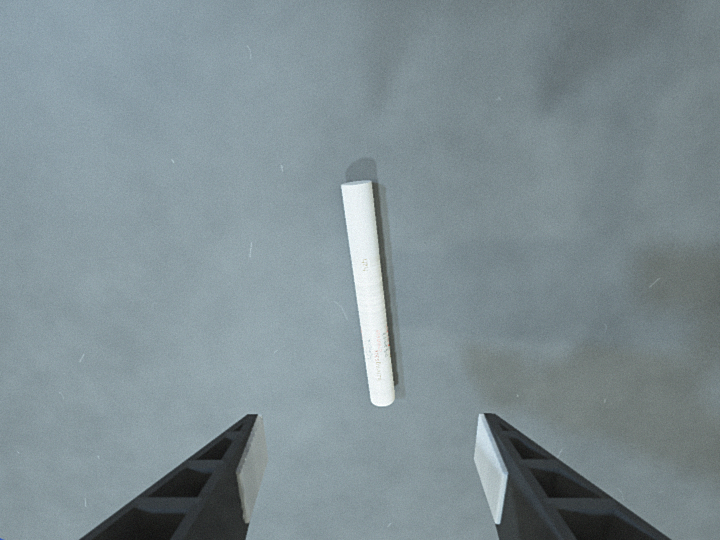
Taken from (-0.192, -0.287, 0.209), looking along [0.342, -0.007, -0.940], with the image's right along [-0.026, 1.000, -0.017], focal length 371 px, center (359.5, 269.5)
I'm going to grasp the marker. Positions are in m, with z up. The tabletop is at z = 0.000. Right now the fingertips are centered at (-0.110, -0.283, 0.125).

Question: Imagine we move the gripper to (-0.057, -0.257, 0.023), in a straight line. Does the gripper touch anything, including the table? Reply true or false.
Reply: false

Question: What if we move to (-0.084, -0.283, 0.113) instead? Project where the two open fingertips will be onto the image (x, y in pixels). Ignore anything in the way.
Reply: (279, 470) and (456, 470)

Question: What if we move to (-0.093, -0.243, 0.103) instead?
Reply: (395, 430) and (566, 430)

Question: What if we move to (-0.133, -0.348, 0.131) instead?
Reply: (1, 377) and (238, 376)

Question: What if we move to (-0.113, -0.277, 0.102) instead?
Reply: (301, 381) and (478, 380)
